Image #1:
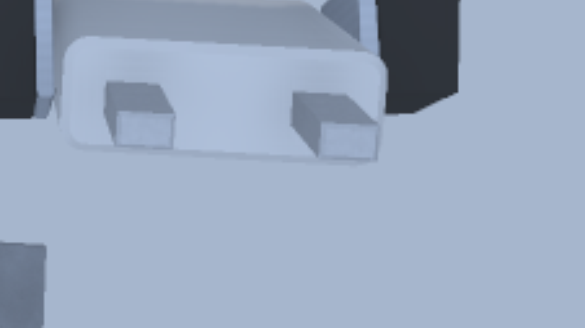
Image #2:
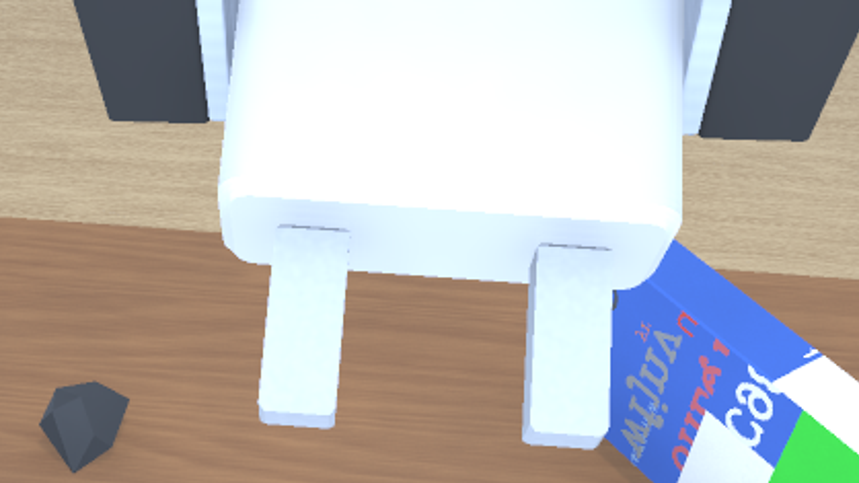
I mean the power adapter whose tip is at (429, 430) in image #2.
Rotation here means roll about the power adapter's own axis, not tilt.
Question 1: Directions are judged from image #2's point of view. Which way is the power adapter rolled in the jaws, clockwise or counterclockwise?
clockwise

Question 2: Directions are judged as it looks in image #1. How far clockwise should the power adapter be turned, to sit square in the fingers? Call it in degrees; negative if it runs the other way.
-4

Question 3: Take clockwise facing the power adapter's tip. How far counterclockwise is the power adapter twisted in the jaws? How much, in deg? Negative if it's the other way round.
-4
